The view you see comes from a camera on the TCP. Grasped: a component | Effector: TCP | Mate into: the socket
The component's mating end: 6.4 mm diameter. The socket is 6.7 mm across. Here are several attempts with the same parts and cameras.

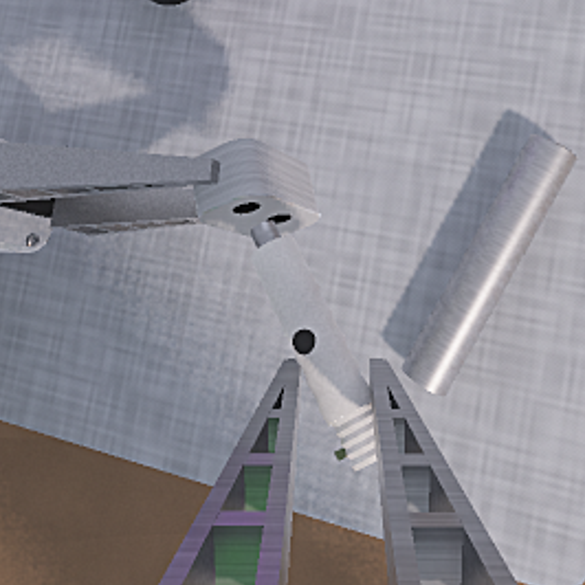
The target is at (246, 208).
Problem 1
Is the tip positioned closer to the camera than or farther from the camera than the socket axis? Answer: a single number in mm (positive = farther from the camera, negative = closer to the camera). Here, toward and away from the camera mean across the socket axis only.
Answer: -10.8
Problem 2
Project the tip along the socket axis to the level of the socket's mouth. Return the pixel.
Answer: (255, 190)

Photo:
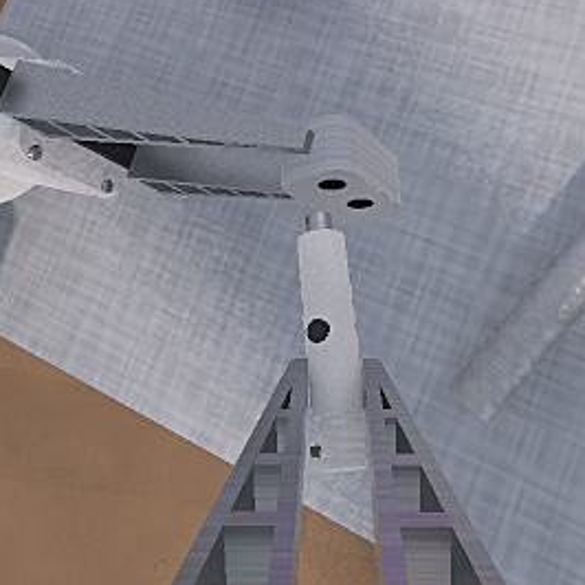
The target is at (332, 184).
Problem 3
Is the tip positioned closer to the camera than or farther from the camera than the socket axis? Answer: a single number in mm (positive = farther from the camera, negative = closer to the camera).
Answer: -2.1
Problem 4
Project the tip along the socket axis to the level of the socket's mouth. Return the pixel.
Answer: (317, 182)

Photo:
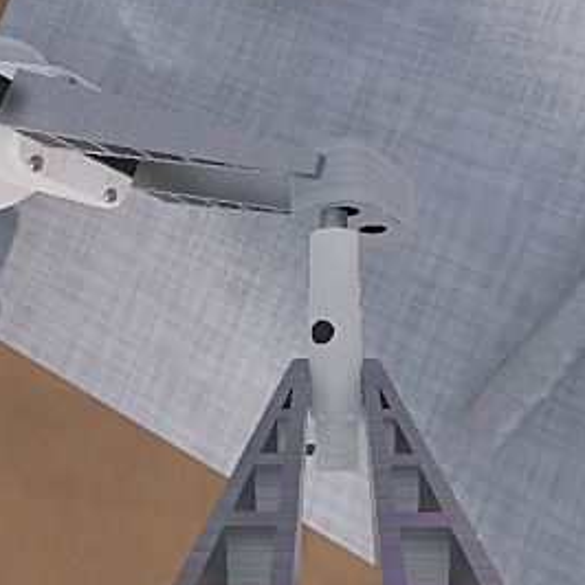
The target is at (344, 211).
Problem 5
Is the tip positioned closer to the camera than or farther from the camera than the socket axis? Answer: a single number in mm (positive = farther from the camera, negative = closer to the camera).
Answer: -0.3
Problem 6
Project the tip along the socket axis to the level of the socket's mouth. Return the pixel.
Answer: (333, 211)

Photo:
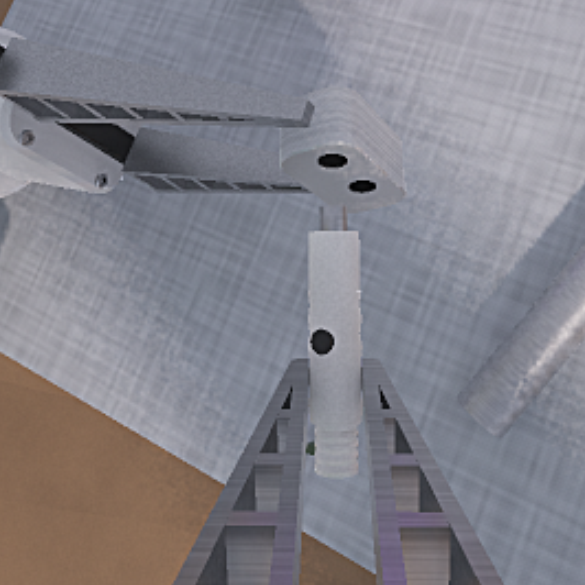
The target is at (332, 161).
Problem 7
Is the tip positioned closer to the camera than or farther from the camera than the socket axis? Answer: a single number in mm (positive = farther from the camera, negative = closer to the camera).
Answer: -2.1
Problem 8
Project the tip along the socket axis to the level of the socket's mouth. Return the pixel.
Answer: (332, 156)

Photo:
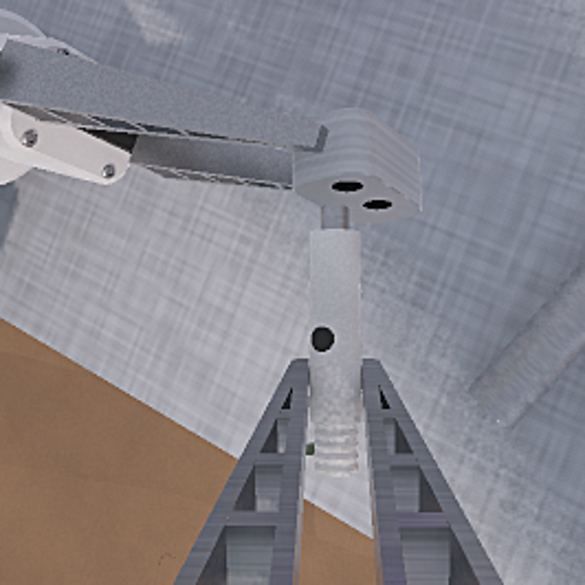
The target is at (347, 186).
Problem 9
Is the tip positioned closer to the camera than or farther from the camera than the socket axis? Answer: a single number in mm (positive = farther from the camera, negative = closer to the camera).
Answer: 2.2
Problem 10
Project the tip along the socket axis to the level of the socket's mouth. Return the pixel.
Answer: (334, 190)

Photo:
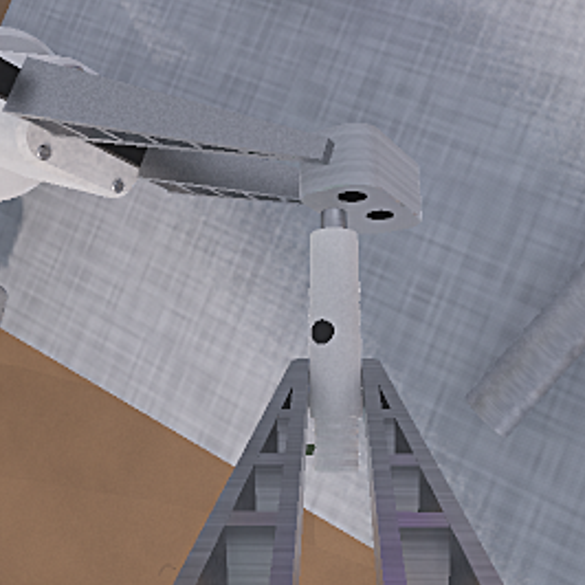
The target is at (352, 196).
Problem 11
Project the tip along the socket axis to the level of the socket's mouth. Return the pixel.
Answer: (333, 197)

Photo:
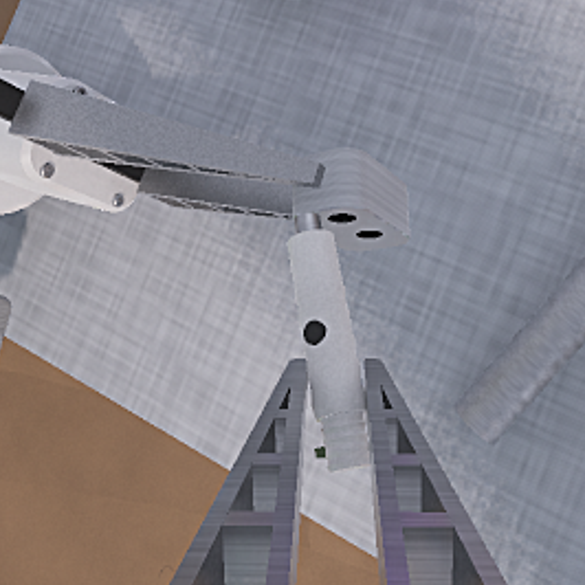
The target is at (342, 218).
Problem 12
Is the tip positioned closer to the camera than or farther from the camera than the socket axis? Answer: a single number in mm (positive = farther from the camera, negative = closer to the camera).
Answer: -6.9
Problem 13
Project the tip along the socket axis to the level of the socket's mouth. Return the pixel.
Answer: (306, 209)

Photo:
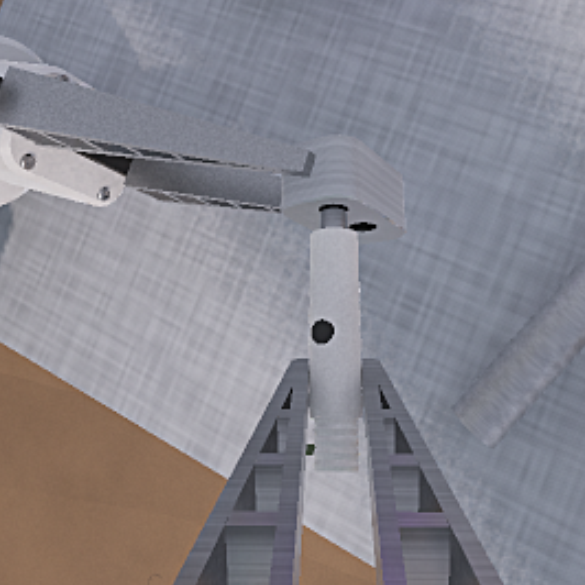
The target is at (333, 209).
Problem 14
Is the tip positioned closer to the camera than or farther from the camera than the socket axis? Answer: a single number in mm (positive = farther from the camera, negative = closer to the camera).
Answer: 0.0
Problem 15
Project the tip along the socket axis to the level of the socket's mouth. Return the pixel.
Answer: (333, 209)
